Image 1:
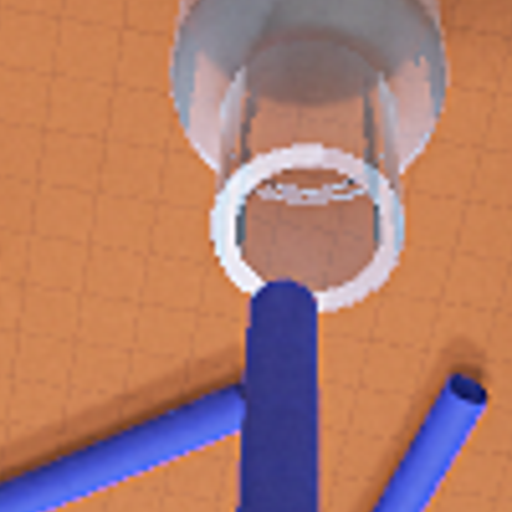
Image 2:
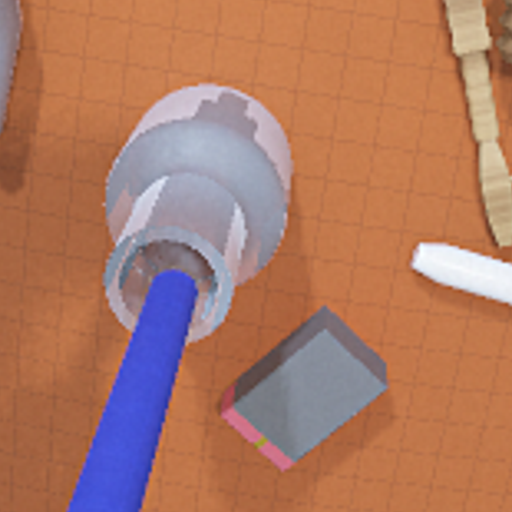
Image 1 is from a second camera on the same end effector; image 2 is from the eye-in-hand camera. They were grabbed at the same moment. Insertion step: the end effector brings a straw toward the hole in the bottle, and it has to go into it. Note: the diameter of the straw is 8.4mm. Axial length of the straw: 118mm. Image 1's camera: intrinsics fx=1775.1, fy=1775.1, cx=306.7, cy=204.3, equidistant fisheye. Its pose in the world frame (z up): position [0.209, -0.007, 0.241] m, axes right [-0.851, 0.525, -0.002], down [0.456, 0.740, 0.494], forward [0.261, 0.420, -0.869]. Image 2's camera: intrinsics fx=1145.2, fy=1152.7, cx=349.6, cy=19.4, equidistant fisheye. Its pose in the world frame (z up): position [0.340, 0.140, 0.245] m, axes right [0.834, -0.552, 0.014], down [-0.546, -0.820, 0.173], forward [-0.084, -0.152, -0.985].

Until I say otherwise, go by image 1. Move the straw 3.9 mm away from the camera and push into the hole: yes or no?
No. That move goes the wrong way. Shift the straw 3.9 mm toward the camera. Then guide it straight in.
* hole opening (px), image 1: [308, 231]
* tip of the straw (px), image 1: [283, 308]
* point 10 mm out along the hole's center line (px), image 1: [308, 273]
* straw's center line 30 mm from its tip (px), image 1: [279, 463]
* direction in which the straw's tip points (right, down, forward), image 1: [0.00, -0.49, 0.87]
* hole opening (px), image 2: [167, 286]
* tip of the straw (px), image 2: [173, 292]
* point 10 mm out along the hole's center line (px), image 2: [160, 308]
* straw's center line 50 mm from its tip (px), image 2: [126, 440]
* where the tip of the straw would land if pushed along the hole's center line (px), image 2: [182, 266]
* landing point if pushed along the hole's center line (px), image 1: [284, 257]
